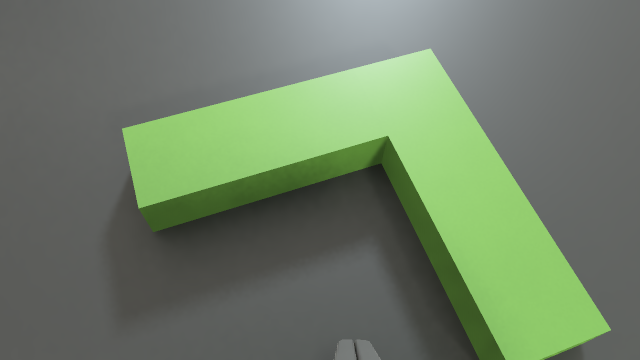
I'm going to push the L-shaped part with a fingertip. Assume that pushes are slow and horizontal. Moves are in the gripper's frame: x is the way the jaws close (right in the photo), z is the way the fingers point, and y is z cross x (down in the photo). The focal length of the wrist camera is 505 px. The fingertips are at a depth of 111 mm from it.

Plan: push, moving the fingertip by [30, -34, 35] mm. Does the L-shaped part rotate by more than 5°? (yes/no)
yes

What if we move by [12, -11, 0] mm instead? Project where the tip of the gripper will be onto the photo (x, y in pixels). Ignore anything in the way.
[409, 304]
